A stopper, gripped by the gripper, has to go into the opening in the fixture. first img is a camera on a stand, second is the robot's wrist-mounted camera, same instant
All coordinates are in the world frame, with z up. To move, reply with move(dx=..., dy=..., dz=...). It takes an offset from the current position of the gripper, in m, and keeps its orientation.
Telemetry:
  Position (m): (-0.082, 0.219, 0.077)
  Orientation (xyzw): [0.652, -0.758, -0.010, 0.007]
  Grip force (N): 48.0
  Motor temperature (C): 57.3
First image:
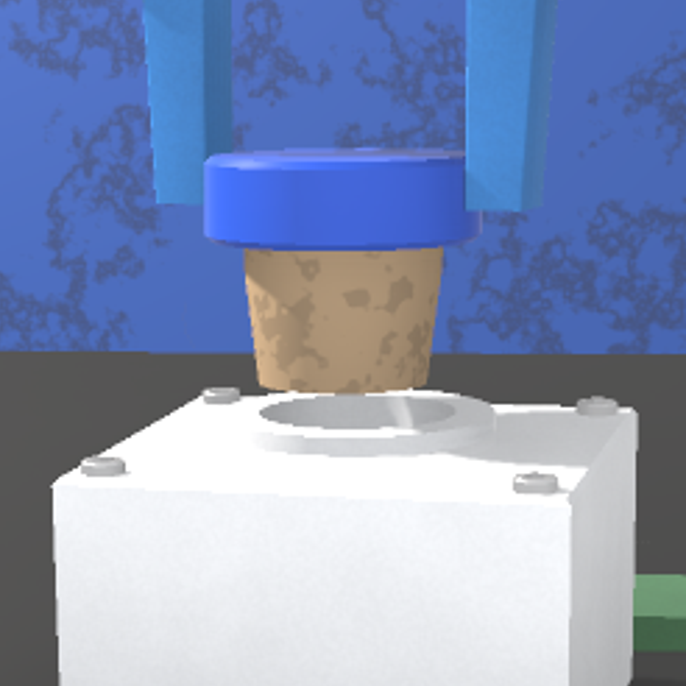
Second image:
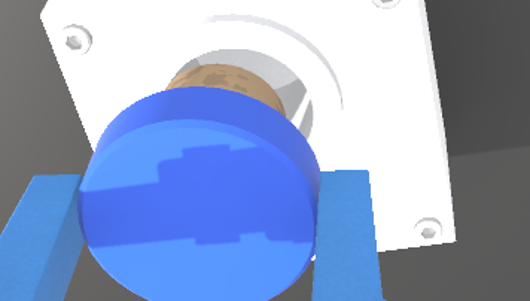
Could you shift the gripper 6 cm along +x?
move(dx=0.060, dy=0.000, dz=0.000)
